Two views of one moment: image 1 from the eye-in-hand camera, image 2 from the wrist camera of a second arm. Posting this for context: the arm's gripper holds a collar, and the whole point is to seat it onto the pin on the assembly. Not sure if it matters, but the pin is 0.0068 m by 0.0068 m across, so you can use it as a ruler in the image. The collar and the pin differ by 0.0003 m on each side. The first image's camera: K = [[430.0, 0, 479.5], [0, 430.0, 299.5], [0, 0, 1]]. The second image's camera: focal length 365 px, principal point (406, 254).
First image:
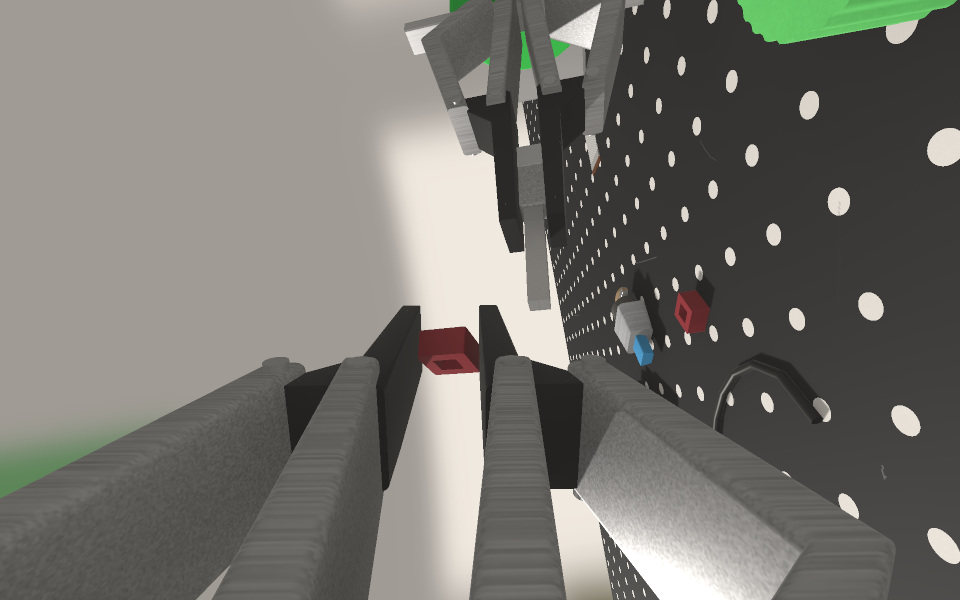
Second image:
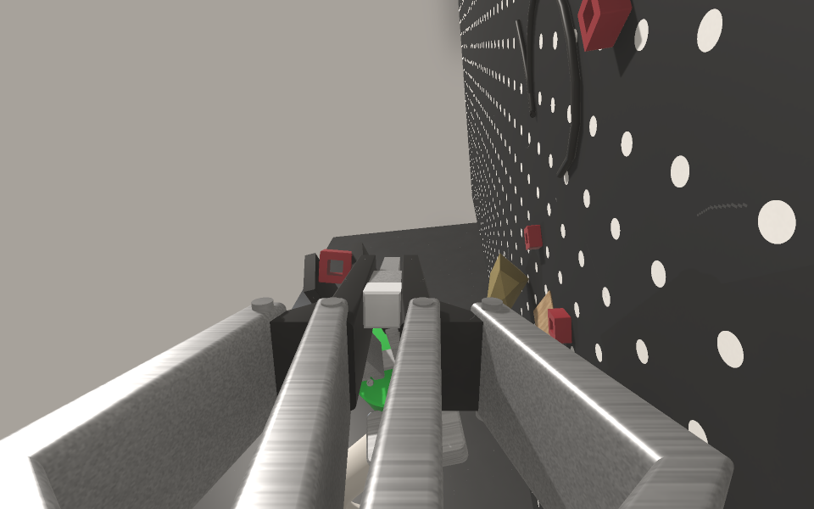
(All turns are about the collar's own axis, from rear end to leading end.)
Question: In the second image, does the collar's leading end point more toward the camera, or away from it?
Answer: Toward
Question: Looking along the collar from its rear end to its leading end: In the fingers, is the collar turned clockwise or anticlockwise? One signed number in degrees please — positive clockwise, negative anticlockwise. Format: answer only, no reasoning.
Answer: -18.8
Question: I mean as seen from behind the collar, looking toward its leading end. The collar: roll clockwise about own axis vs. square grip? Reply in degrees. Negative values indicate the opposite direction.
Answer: -18.8
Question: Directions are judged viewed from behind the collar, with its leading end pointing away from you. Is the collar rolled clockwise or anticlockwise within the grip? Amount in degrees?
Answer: 18.8° anticlockwise
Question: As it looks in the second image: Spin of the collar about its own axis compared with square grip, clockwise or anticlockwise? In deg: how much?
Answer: 18.8° clockwise
